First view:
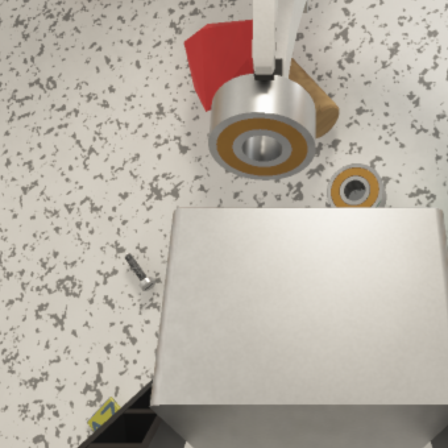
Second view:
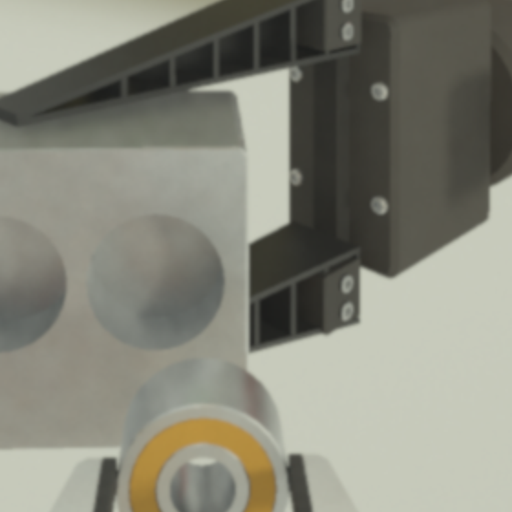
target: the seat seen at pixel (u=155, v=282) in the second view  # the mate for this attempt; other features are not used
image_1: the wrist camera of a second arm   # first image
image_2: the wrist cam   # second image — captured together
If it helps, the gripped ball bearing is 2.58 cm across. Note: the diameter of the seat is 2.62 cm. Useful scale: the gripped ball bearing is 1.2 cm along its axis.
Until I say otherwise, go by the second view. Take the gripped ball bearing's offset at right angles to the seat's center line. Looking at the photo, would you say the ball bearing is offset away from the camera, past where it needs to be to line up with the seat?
Yes

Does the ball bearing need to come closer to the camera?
Yes.

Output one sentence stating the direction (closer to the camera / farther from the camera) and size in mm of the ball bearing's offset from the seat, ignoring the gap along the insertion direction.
The ball bearing is 13.8 mm farther from the camera.

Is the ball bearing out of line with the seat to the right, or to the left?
right
